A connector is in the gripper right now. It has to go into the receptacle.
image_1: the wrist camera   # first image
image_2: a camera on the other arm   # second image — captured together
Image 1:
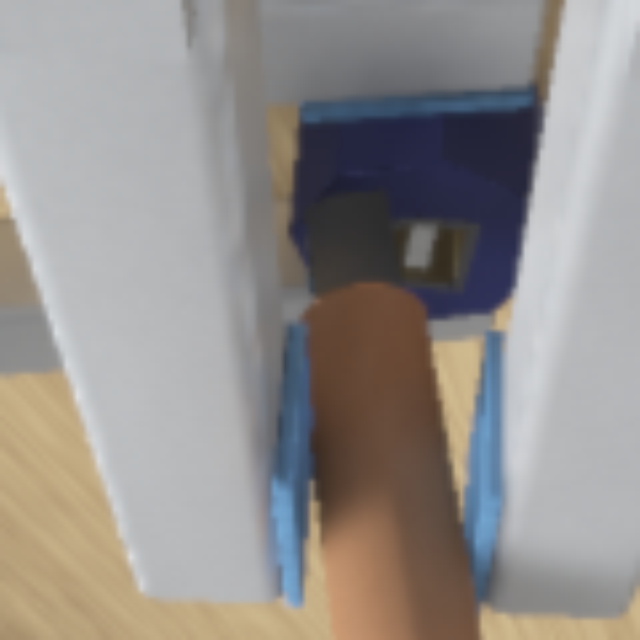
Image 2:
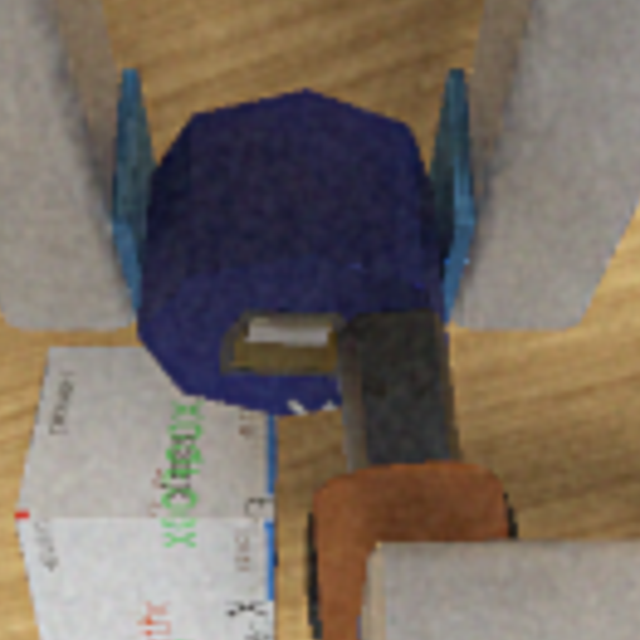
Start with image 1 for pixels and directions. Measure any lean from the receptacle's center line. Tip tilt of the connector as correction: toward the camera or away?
As correction, the tip should be tilted 3° toward the camera.
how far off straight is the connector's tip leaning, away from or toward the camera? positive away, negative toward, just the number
+3°
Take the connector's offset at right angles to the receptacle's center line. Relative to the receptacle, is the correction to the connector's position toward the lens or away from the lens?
Away from the lens
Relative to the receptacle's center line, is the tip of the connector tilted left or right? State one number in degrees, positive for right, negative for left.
-9
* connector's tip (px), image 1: (345, 222)
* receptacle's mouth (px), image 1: (420, 253)
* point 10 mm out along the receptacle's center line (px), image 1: (416, 341)
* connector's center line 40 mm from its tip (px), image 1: (403, 620)
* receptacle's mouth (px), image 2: (287, 344)
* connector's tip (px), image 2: (391, 328)
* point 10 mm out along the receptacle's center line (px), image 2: (289, 457)
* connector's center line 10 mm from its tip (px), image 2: (403, 457)
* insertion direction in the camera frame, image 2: [-0.01, -0.84, 0.55]
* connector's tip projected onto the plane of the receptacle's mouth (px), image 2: (389, 296)
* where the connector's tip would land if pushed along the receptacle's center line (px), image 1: (347, 197)
